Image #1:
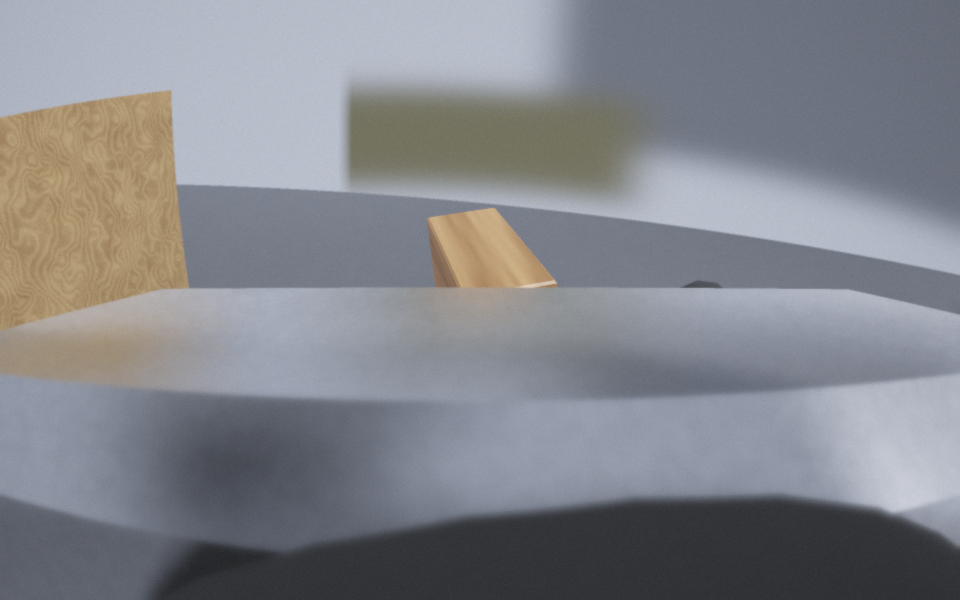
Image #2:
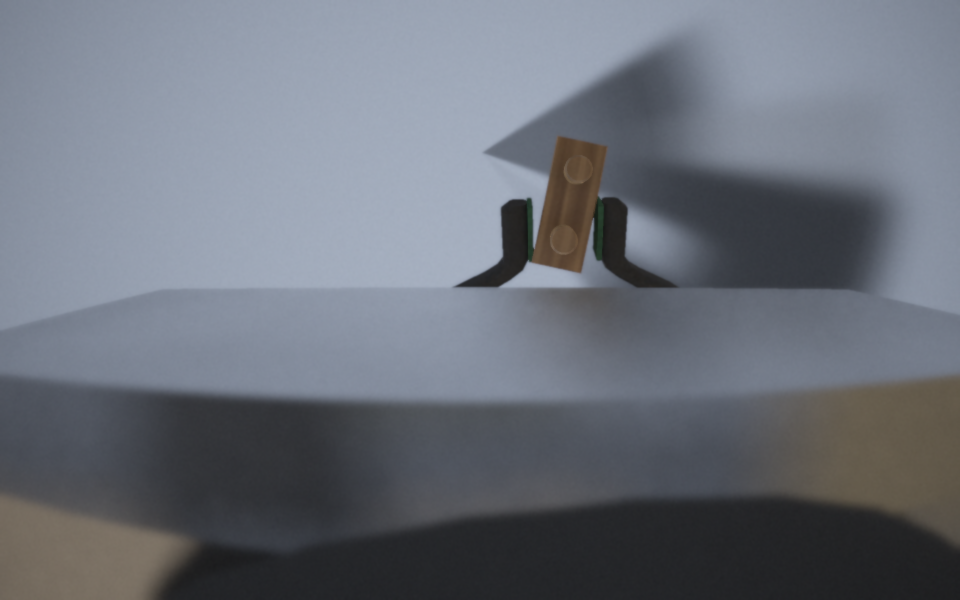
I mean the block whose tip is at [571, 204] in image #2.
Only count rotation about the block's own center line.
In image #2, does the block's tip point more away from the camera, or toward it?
Toward
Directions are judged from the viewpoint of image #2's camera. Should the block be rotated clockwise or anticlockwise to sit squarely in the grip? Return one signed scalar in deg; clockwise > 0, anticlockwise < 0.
-13
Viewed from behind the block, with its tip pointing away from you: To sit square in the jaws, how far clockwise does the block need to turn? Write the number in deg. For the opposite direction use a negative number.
+13
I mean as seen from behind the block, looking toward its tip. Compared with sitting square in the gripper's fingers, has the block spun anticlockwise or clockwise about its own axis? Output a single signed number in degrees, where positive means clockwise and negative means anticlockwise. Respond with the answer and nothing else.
-13
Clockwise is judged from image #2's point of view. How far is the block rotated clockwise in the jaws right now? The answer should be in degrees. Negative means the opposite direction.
+13
